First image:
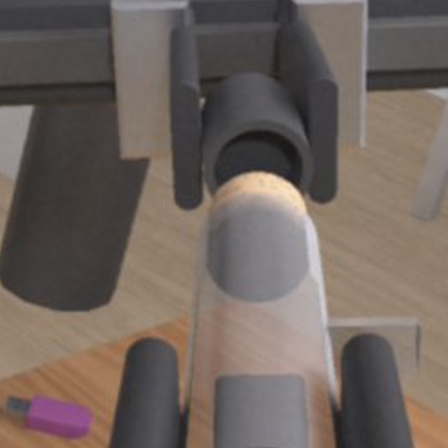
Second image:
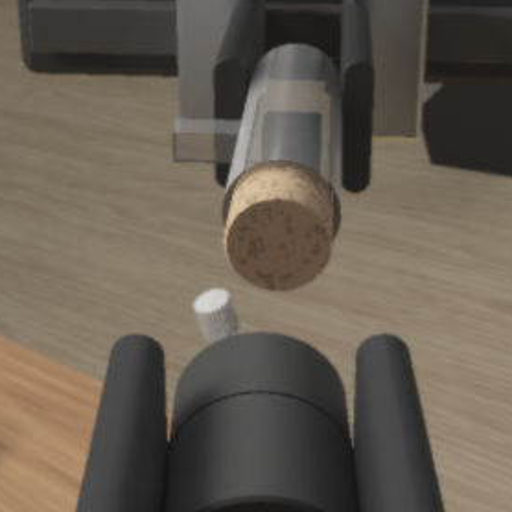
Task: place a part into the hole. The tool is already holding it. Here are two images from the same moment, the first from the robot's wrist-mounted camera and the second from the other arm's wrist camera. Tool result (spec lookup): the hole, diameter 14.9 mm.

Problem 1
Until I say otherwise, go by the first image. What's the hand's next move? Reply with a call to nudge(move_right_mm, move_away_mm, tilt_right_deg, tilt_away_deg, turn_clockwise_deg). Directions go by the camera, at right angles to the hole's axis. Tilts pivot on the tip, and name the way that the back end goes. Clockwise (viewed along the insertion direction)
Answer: nudge(1.5, 5.1, 4, 0, 0)
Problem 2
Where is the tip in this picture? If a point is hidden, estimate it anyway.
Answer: (257, 215)
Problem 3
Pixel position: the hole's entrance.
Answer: (258, 170)
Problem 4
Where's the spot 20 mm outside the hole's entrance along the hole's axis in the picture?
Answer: (269, 226)
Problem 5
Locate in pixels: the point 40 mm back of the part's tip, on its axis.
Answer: (260, 390)
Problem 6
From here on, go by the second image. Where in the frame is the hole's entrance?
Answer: (260, 405)
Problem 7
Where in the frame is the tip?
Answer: (277, 246)
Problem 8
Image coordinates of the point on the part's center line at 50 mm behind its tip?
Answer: (294, 104)
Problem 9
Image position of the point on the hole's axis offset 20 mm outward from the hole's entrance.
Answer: (260, 302)
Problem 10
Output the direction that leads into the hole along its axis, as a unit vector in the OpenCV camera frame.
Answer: [0.00, 0.36, -0.93]
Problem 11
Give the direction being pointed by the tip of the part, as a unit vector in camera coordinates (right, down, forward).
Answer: [-0.07, 0.35, -0.93]
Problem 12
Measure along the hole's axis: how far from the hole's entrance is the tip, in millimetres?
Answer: 25.6 mm
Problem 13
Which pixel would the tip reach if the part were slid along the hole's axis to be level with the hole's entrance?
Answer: (281, 367)
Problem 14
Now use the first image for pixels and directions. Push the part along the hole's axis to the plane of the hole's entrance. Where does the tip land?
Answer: (244, 144)
